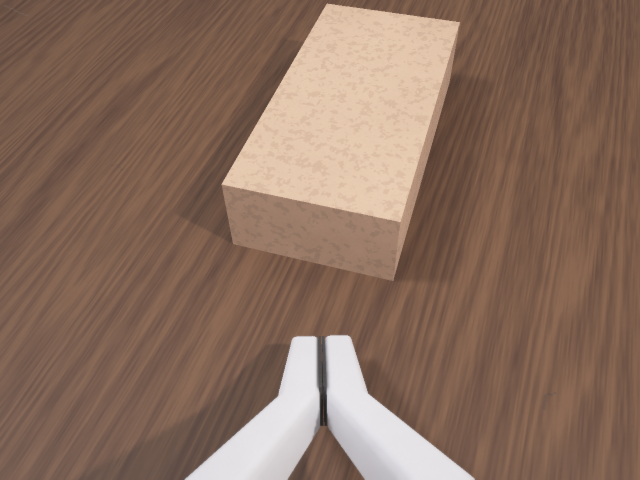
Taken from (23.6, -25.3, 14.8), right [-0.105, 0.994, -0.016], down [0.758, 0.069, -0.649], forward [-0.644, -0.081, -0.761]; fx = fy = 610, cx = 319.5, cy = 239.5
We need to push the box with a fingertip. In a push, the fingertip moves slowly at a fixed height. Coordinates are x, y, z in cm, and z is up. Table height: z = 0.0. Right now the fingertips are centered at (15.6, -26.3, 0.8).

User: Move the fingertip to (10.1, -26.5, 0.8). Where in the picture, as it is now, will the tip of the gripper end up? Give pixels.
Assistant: (334, 202)

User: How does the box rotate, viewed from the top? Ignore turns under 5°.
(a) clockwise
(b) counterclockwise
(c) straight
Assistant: c

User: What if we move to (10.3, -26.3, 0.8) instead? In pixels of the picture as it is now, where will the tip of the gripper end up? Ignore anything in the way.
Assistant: (339, 207)
